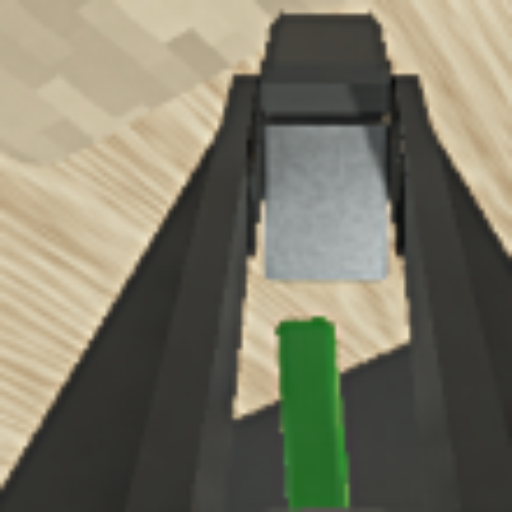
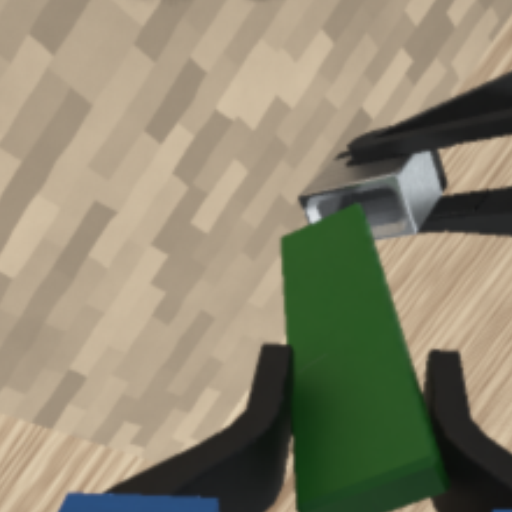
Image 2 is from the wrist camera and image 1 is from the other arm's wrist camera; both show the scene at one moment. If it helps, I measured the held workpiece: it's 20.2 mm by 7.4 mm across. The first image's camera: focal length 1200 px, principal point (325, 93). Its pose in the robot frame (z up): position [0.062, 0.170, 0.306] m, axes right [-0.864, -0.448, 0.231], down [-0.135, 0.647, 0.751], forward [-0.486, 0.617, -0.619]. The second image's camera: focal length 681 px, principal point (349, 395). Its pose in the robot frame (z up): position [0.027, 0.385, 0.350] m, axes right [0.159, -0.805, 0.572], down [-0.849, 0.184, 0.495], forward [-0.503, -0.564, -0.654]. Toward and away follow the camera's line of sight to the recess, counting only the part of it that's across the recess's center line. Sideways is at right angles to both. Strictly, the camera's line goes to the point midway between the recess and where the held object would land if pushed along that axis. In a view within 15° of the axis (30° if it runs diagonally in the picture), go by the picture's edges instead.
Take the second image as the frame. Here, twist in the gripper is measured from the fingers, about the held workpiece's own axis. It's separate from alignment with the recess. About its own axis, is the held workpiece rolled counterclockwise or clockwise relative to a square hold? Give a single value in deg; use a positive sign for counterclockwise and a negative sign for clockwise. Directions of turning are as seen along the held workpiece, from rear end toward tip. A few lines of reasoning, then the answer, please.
Across its tip, its midline runs from (288, 248) to (361, 216)
Square in the fingers, that would run from (284, 233) to (364, 231)
So it's rolled about 24° counterclockwise
Final answer: 24
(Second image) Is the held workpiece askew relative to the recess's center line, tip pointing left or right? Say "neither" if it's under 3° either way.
Left
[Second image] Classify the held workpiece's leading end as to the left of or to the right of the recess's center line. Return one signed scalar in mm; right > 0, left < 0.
-2.9
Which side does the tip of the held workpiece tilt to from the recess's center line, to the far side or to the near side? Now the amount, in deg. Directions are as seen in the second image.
Far side, 23°
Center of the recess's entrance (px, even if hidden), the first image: (325, 234)
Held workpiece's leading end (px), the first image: (306, 319)
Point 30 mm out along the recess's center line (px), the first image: (325, 427)
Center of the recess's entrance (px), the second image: (355, 214)
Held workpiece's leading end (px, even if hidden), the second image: (324, 232)
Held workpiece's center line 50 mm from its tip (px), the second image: (347, 354)
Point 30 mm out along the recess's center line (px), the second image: (301, 280)
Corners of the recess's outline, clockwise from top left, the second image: (310, 205), (389, 188), (401, 225), (324, 238)
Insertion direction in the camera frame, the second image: [0.39, -0.64, 0.66]
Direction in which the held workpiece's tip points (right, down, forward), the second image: [-0.11, -0.61, 0.79]
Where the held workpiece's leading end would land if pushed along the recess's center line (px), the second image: (347, 205)
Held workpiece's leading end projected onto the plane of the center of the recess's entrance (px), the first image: (305, 231)
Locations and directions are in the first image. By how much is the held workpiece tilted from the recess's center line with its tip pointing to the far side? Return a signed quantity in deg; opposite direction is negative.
29
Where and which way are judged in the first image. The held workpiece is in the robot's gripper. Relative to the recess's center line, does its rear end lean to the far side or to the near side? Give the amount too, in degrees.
Near side, 29°
